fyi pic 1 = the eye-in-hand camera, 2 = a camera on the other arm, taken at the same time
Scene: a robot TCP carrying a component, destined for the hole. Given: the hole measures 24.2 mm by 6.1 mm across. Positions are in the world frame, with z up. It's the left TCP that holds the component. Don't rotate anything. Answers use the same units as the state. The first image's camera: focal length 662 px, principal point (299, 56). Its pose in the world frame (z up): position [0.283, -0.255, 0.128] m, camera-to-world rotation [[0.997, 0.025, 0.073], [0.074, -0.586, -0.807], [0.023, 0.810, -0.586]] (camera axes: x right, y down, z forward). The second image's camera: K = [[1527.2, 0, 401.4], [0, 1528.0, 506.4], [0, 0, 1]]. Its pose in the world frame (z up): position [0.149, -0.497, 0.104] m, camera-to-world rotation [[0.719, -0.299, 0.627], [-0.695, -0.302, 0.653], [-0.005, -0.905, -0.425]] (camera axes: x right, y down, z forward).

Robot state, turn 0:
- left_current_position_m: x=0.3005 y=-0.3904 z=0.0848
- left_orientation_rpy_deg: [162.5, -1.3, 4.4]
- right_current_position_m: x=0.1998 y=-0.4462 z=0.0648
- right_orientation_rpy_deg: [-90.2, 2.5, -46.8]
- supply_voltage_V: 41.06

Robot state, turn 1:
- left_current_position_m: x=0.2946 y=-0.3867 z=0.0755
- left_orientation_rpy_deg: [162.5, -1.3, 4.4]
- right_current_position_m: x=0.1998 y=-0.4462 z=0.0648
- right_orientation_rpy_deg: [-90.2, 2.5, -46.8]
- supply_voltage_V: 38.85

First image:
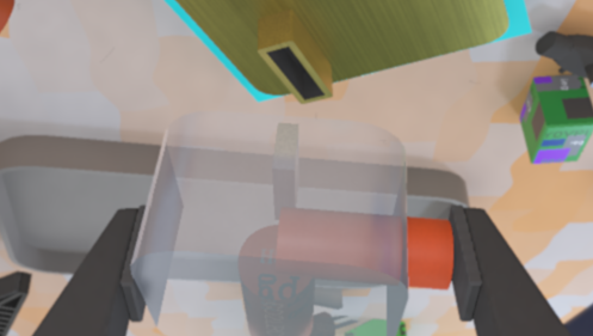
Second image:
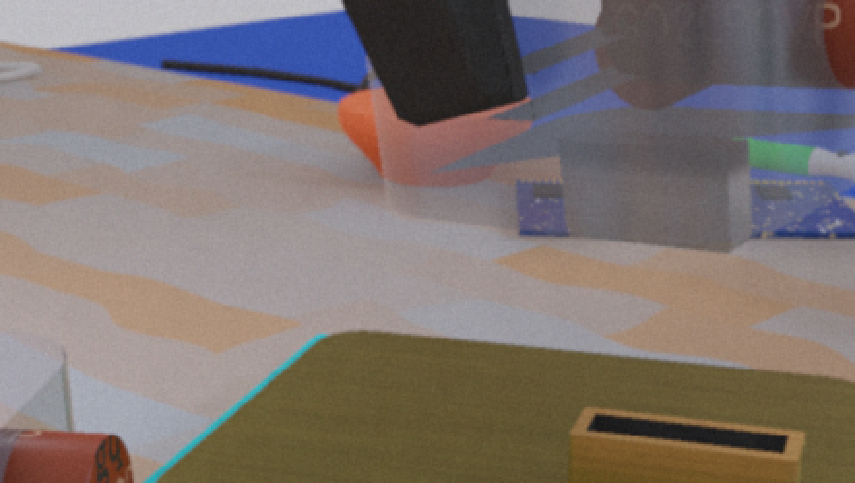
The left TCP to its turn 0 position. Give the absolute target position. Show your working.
Now at x=0.2946 y=-0.3867 z=0.0755
Move by x=0.0059 y=-0.0037 z=0.0093
x: 0.2946 + 0.0059 = 0.3005
y: -0.3867 - 0.0037 = -0.3904
z: 0.0755 + 0.0093 = 0.0848
Answer: x=0.3005 y=-0.3904 z=0.0848

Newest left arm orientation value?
[162.5, -1.3, 4.4]

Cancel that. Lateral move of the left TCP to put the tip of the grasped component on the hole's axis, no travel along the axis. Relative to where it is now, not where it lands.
x=0.0026 y=-0.0046 z=0.0000

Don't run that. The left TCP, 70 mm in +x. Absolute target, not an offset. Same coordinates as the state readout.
x=0.3646 y=-0.3867 z=0.0755
